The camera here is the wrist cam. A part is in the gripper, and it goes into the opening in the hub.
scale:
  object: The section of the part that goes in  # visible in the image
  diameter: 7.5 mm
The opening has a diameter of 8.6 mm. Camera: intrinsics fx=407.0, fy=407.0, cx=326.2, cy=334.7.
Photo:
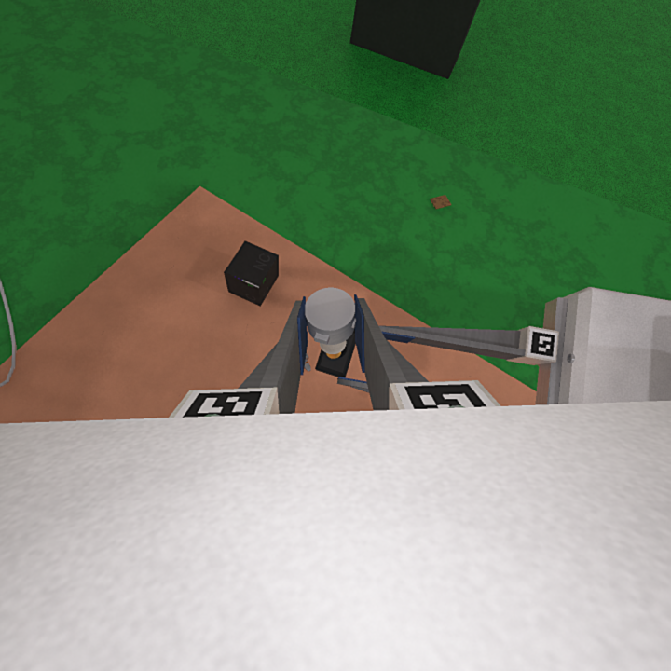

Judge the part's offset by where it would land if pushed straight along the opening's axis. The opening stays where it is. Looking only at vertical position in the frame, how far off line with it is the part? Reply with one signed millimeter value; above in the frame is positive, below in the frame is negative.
-3.7 mm

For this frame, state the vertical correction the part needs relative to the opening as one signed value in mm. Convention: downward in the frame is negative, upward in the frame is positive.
+3.7 mm

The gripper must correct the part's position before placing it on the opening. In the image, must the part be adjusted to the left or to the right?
To the right

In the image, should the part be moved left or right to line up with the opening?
Right

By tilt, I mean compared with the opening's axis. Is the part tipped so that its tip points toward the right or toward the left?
Its tip points toward the right.

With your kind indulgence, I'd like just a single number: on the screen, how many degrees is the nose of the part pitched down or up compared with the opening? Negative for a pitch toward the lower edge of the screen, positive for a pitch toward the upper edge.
-19.9°

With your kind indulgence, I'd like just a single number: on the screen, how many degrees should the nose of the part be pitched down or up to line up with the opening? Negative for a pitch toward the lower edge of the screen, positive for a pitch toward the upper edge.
+19.9°

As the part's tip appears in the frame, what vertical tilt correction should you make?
Tip tilted up
